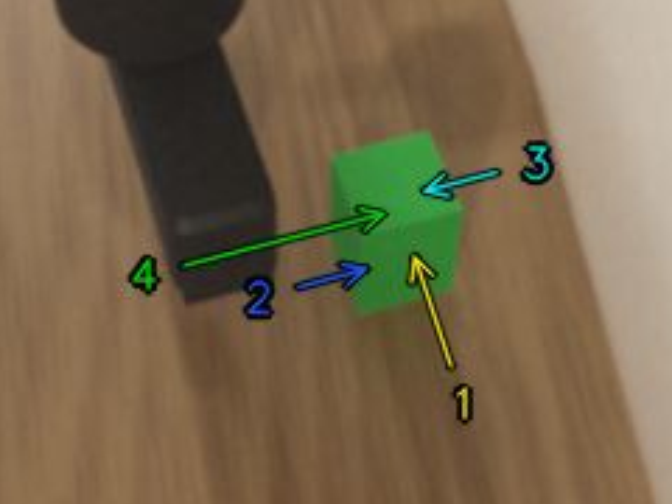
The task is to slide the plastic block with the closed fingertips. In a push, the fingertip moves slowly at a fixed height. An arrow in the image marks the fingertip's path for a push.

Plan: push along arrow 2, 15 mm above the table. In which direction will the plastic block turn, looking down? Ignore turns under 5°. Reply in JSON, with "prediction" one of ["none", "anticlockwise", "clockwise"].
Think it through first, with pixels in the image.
The push goes from (297, 287) to (365, 269).
In the image, it goes mostly right.
The center of mass is at (393, 224). Projected to the push's height, it's at (392, 235).
The push's line passes below the center of mass.
Pushing right, below the center of mass, turns it counterclockwise.
Answer: {"prediction": "anticlockwise"}
